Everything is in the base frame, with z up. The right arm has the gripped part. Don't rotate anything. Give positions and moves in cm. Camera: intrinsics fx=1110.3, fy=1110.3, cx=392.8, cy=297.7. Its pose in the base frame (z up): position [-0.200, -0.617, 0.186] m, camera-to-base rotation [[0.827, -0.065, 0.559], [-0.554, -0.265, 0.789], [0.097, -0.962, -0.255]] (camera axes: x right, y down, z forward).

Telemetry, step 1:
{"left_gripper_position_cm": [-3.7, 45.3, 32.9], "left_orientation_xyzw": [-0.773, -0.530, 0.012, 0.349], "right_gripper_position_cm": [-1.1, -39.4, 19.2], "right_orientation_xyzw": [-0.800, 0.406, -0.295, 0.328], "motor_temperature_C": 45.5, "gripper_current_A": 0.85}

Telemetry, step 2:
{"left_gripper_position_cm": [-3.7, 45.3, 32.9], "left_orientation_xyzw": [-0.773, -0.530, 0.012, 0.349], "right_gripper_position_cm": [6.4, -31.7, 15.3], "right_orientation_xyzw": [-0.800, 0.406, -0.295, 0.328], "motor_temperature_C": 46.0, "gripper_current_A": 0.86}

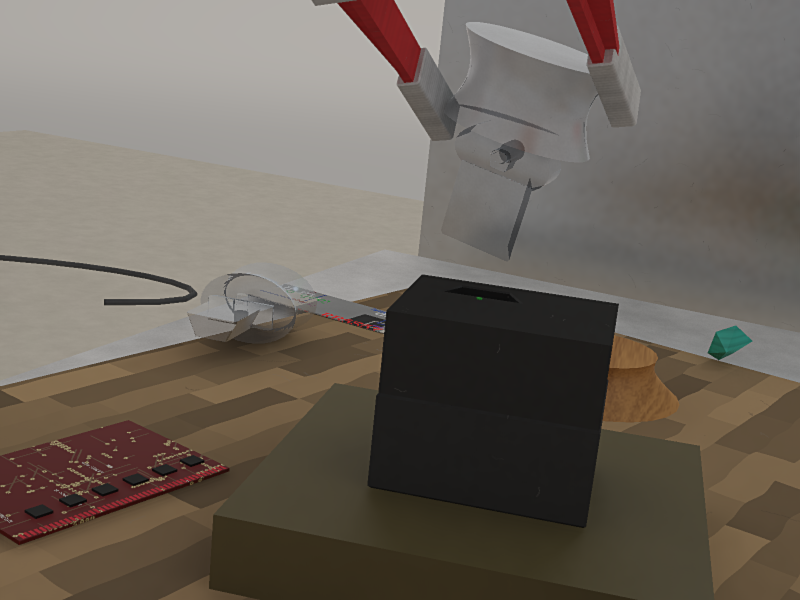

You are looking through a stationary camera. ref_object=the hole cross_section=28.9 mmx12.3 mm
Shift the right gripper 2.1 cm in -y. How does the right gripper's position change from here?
[0.0, -2.1, 0.0]
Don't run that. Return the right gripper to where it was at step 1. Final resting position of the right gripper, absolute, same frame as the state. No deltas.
[-1.1, -39.4, 19.2]
